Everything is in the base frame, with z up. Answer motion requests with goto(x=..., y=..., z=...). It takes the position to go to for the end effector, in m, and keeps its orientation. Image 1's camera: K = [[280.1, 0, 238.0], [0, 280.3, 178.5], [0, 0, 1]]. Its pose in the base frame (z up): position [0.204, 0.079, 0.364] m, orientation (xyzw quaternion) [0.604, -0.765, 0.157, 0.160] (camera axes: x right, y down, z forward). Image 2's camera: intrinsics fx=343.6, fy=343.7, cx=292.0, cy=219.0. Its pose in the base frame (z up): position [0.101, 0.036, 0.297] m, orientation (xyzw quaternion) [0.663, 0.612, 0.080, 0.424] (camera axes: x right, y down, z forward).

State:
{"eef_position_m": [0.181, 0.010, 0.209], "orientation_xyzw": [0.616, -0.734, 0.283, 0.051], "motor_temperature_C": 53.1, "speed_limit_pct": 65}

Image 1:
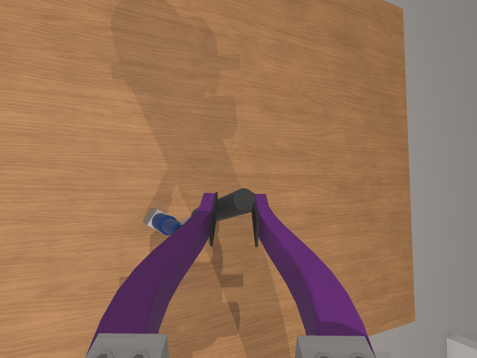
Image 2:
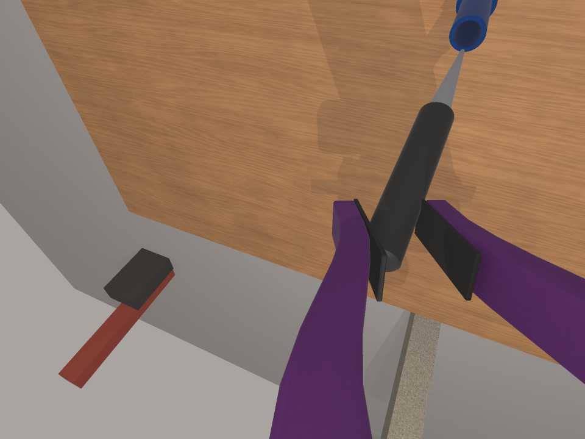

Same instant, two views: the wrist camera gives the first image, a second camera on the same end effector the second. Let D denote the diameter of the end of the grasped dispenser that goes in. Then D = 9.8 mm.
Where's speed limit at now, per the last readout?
65%

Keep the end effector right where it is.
goto(x=0.181, y=0.010, z=0.209)
